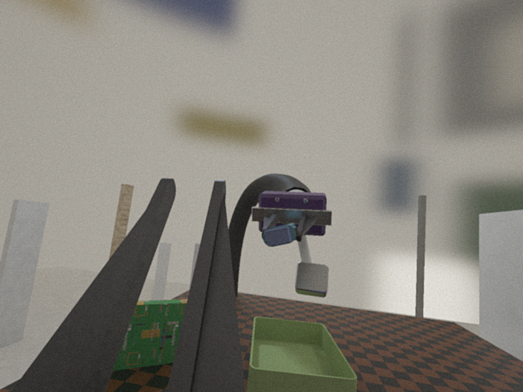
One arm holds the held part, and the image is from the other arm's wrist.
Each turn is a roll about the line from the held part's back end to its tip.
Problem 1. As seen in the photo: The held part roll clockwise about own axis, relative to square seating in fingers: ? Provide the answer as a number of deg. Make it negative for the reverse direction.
-15
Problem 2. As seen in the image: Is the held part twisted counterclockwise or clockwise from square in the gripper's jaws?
counterclockwise
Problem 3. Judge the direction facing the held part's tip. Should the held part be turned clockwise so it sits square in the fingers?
yes
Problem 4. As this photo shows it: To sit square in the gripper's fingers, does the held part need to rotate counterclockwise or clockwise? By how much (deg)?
15° clockwise
